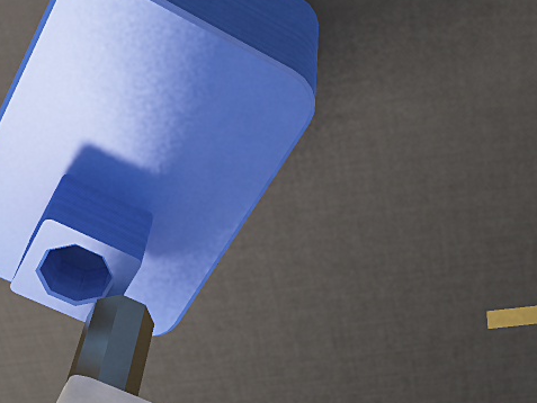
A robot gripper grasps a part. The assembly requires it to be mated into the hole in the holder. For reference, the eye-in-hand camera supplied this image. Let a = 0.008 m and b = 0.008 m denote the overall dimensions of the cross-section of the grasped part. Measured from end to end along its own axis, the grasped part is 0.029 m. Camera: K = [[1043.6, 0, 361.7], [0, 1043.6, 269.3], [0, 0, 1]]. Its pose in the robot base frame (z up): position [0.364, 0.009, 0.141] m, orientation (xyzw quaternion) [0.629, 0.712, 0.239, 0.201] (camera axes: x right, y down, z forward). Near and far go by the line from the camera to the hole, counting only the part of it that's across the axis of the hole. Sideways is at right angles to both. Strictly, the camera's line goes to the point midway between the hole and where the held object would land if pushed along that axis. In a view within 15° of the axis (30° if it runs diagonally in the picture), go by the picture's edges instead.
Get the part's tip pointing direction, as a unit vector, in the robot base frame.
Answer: [0.00, 0.00, -1.00]

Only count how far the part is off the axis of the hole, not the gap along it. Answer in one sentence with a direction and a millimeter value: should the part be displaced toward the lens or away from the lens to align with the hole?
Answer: It should be displaced 4.0 mm toward the lens.

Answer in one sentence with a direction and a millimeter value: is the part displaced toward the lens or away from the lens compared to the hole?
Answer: It is displaced 4.0 mm away from the lens.

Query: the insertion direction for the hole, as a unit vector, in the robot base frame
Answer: [0.00, 0.00, -1.00]

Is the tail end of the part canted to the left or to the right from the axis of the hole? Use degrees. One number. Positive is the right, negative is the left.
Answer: 0

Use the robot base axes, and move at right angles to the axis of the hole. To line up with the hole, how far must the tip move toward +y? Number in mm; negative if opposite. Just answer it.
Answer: -5.9

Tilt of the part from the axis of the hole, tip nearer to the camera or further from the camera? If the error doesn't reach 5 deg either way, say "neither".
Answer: neither

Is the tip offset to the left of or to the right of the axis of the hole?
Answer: Right

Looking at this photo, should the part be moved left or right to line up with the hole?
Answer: It should be moved left.

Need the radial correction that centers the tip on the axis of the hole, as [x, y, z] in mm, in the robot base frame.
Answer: [-5.6, -5.9, 0.0]

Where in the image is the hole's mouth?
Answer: (75, 275)

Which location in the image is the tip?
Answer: (120, 320)

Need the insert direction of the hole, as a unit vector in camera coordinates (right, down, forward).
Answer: [-0.01, -0.59, 0.80]

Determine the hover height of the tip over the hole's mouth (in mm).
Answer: 1.3

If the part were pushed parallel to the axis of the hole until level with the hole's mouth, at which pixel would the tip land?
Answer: (122, 314)
